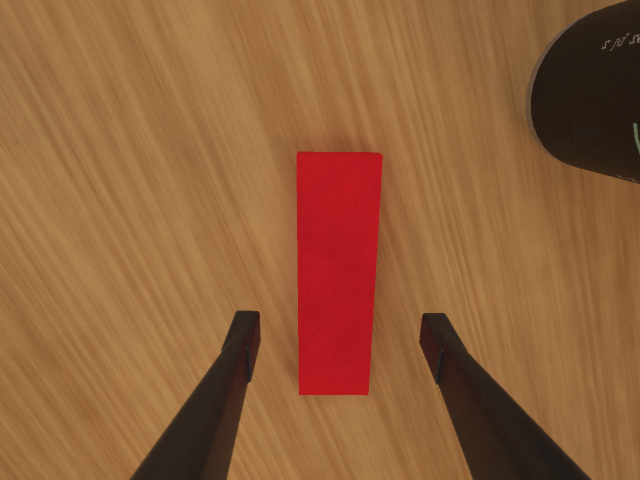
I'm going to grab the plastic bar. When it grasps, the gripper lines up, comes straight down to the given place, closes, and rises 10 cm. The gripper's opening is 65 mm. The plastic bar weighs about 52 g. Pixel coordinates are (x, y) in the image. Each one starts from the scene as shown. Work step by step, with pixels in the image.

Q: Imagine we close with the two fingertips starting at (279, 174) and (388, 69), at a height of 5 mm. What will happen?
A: Way in: clear.
The fingers overlap it by 7 mm from their tips.
They only catch its edge, so the first finger pushes it aside.
Answer: A finger catches its edge, and pushes it aside.

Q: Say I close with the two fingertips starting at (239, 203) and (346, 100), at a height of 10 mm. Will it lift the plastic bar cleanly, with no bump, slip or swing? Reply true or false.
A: Way in: clear.
The fingers overlap it by 2 mm from their tips.
They only catch its edge, so the first finger pushes it aside.
Answer: false

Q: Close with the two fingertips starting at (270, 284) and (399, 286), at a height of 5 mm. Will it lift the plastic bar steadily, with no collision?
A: Way in: clear.
The fingers overlap it by 7 mm from their tips.
Width at the pads: 37 mm
Once gripped, the pads press on it head-on.
Weight: about 52 g
Center of mass: (335, 282), 2 mm horizontally from the middle of where it's gripped
The pads can hold that.
Answer: Yes

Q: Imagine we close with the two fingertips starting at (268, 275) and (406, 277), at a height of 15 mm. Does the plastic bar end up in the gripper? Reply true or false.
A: Way in: clear.
Between the pads: nothing. They close 3 mm short of it.
Answer: false

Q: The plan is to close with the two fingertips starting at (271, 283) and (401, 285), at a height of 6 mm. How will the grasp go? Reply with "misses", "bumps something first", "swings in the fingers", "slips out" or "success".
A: Way in: clear.
The fingers overlap it by 6 mm from their tips.
Width at the pads: 37 mm
Once gripped, the pads press on it head-on.
Weight: about 52 g
Center of mass: (335, 282), 1 mm horizontally from the middle of where it's gripped
The pads can hold that.
Answer: success
